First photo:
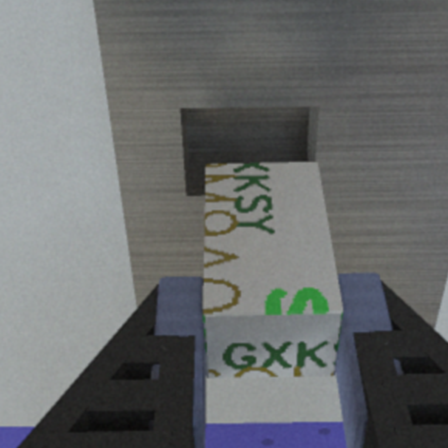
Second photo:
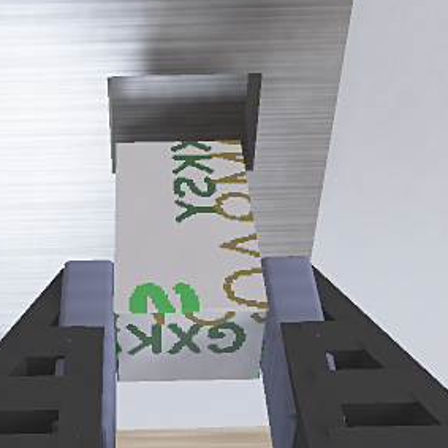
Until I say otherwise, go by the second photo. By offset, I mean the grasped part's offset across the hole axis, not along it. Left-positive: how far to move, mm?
-1.3 mm
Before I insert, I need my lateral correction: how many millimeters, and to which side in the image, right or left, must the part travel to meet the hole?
1.3 mm, right
